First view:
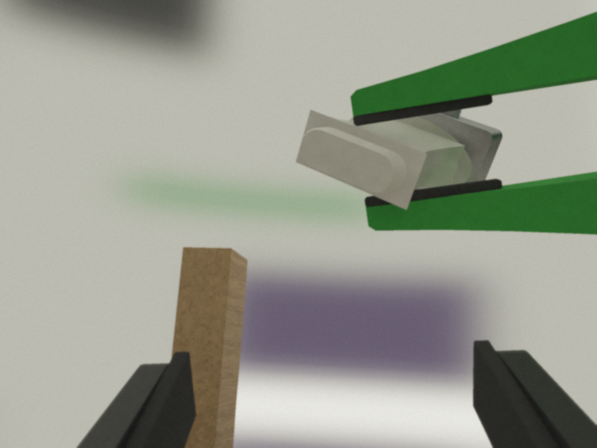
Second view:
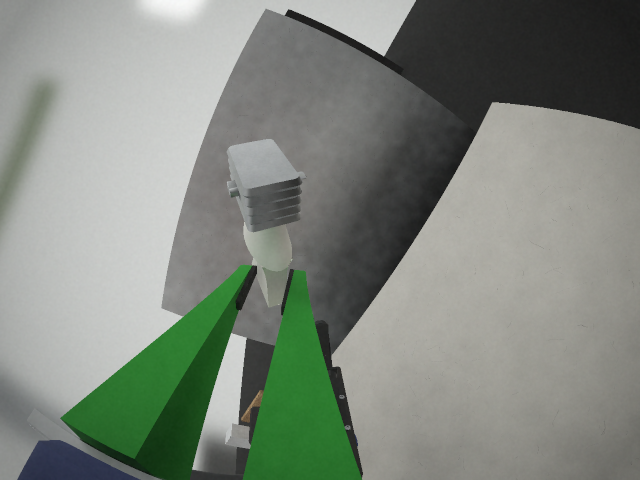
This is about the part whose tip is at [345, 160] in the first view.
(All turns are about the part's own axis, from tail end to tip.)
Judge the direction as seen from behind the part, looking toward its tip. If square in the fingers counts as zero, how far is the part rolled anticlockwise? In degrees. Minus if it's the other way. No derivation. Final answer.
28
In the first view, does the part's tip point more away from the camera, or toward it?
Toward
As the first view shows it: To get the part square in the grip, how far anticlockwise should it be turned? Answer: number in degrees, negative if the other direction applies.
28
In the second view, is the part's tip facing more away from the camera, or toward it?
Away
